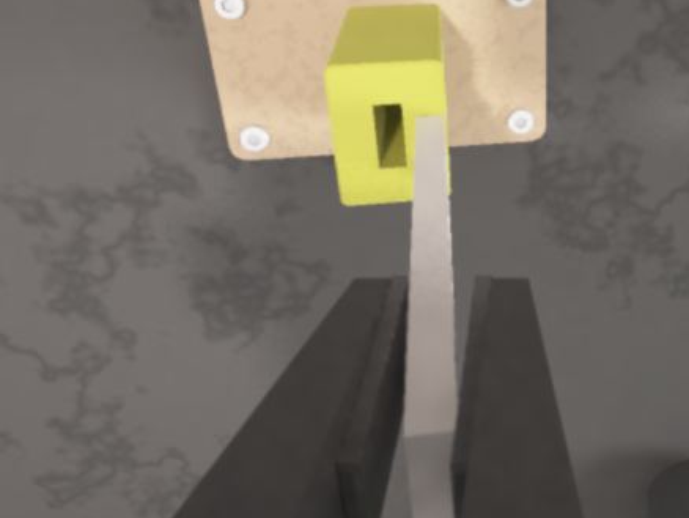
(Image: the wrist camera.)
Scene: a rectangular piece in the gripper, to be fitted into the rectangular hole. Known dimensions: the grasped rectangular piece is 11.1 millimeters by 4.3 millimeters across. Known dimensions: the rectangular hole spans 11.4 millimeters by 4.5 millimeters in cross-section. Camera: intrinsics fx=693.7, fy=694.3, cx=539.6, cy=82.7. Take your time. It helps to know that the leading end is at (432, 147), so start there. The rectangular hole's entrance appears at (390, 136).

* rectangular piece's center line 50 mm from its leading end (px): (434, 406)
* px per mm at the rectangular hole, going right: 6.5
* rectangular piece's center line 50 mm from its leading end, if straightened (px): (433, 405)
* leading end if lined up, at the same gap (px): (389, 139)
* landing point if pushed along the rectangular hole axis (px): (432, 144)
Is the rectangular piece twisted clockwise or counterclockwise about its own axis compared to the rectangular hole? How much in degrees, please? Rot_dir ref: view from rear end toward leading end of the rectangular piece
0 degrees
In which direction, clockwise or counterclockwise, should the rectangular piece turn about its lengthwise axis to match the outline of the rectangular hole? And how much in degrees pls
0 degrees
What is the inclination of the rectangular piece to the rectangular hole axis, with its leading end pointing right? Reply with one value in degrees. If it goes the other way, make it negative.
0
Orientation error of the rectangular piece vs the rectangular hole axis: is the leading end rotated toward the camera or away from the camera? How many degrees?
0 degrees
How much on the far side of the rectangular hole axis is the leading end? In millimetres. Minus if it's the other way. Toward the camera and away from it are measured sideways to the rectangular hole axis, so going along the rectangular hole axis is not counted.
1
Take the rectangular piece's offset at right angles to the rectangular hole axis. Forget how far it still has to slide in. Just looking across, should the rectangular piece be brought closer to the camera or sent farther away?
closer
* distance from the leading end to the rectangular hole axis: 7 mm
